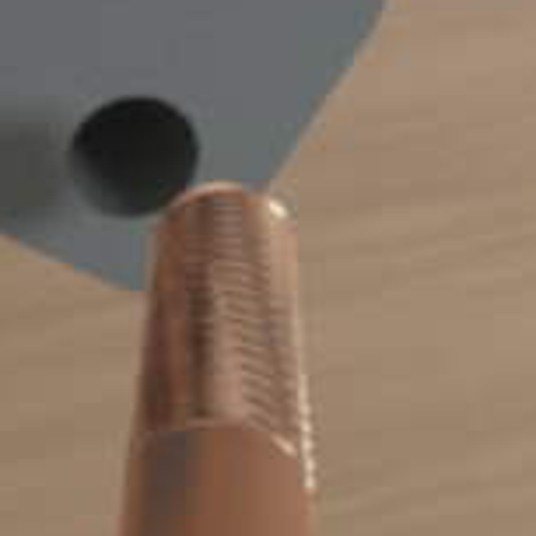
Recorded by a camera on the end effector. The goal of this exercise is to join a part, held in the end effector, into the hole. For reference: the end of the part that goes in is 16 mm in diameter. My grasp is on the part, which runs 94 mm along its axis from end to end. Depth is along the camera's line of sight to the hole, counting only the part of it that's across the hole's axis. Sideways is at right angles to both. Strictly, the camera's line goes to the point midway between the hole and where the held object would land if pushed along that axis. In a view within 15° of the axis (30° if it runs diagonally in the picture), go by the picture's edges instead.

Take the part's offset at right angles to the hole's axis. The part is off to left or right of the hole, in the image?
Right

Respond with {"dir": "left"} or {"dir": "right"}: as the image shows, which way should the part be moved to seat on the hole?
{"dir": "left"}

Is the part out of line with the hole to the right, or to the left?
right

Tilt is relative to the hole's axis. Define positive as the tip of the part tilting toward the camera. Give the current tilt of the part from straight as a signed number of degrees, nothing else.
-7

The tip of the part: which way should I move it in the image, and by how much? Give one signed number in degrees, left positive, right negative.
12°

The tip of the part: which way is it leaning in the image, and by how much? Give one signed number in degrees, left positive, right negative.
-12°
